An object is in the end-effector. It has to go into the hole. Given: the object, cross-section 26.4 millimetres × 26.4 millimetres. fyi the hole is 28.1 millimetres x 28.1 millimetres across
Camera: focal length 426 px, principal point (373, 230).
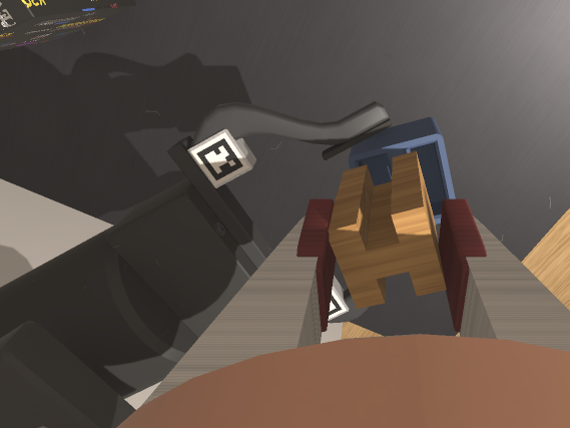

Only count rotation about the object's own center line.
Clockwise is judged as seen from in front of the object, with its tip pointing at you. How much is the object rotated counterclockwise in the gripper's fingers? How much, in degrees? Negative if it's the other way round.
-17
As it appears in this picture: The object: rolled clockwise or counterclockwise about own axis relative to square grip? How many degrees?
17° counterclockwise
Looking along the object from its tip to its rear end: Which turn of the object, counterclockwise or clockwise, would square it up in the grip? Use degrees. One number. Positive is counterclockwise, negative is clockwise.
17
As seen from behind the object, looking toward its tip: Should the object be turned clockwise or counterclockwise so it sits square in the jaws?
clockwise
